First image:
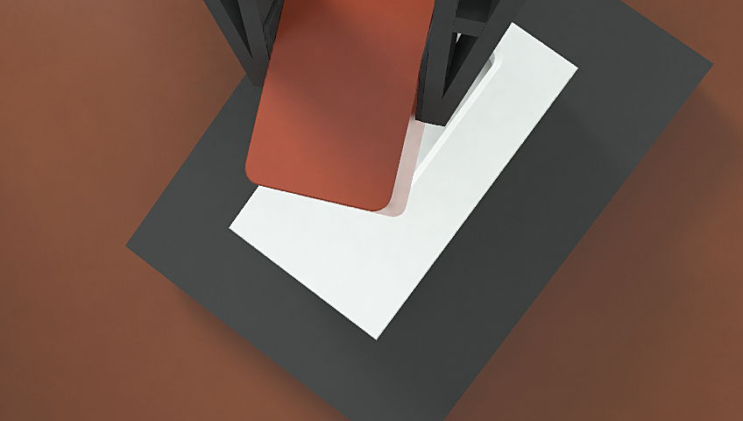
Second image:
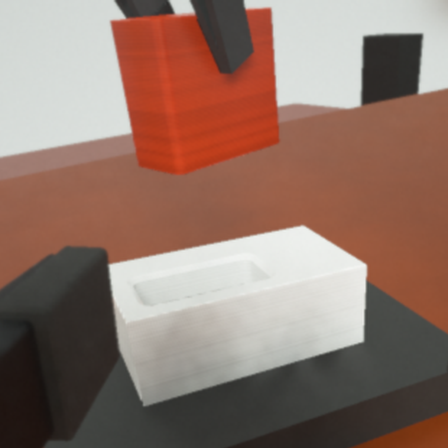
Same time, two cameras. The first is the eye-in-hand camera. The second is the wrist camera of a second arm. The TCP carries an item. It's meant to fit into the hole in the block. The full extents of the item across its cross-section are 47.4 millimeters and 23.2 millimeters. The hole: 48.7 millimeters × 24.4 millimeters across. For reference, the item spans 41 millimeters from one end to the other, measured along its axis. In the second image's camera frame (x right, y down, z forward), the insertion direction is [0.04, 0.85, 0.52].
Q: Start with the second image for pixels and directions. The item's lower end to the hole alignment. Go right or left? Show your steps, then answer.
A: Lower end at [211, 153], hole at [201, 277]
Gap along the axis ≈ 44.3 mm
Pushed straight in, it lands at [224, 273]
Its miss has a component of 22.8 px right
Scale that way ≈ 2.63 px/mm
Offset = 22.8 / 2.63 = 8.7 mm
Answer: left

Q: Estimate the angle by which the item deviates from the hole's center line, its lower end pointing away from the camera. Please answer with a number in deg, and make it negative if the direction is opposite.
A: +2

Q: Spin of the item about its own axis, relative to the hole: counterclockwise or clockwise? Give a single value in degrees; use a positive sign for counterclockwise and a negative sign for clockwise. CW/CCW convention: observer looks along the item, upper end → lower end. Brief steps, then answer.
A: Across its lower end, its midline runs from [156, 170] to [259, 139]
Matched to the hole, that would run from [143, 165] to [274, 142]
So it's rolled about 23° counterclockwise
Answer: +23

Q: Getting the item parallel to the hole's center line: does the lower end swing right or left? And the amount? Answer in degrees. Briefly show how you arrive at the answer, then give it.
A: Lower end at [211, 153]
30 mm back along its center line: [199, 55]
If it were straight, that would be at [201, 54]
The difference has a component of 2.1 px left
At about 3.21 px/mm, that's 2.1 / 3.21 = 0.7 mm
Its upper end leans asin(0.7 / 30) = 1° that way, so its lower end points right
Answer: left, 1°

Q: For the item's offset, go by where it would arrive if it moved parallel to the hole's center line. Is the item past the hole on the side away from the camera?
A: Yes

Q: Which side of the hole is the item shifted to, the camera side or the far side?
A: The far side, 1.9 mm.
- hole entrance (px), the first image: [412, 100]
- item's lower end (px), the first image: [375, 99]
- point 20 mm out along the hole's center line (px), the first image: [408, 87]
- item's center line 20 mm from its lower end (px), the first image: [364, 77]
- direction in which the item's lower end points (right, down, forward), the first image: [0.11, 0.03, 0.99]
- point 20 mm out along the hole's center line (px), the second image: [195, 226]
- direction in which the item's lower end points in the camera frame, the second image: [0.06, 0.84, 0.54]
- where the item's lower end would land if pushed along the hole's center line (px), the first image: [391, 124]
